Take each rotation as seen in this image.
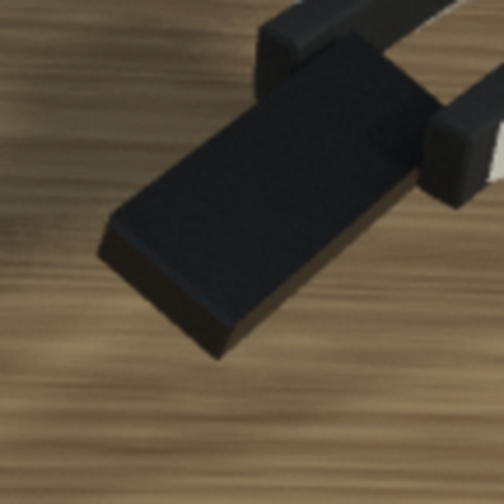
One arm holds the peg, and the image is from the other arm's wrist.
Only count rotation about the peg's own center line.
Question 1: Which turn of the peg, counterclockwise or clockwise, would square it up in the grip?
Counterclockwise
